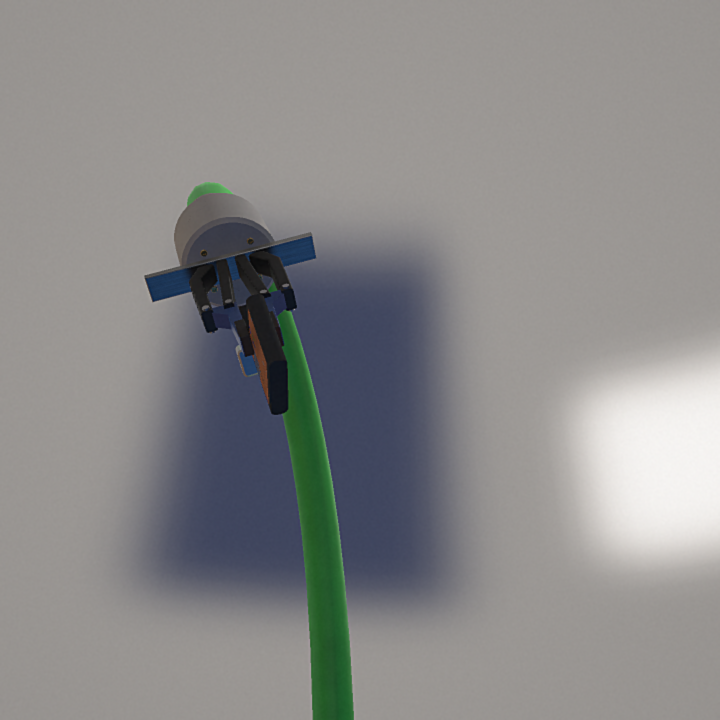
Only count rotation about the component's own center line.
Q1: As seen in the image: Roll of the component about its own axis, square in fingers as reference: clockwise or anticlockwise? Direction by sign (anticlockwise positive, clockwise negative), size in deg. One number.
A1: -6

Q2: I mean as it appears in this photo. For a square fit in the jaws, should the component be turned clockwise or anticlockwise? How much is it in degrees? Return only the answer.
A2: anticlockwise, 6°

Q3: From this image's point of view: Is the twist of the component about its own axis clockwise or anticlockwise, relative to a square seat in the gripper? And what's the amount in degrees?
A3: clockwise, 6°
